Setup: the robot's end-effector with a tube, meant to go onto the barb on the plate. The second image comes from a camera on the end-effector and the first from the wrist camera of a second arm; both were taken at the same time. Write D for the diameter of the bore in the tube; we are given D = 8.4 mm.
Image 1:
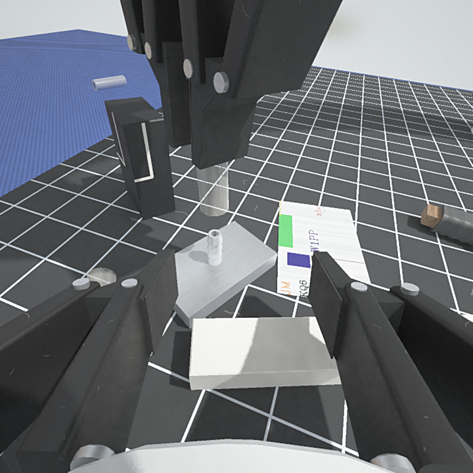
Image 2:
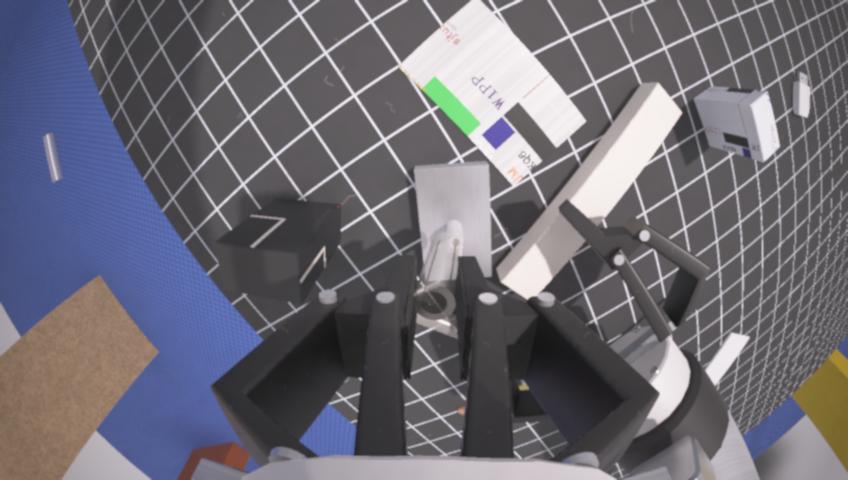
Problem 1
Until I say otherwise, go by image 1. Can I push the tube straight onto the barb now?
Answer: No. Tilt the tube's rear end 4° right and 5° to the near side, pivoting on its leading end. Move the tube 5.5 mm to the near side. Then guide it straight on.
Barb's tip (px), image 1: [214, 233]
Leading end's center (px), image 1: [214, 208]
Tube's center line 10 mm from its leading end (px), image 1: [213, 190]
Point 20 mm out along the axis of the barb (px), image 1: [215, 201]
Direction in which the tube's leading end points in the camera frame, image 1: [0.00, 0.78, 0.62]
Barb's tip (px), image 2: [455, 242]
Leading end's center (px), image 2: [446, 246]
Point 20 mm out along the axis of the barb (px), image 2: [458, 262]
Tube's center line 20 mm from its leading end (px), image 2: [441, 268]
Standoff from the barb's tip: 11.4 mm
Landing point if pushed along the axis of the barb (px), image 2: [445, 236]
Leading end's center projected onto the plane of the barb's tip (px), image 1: [214, 226]
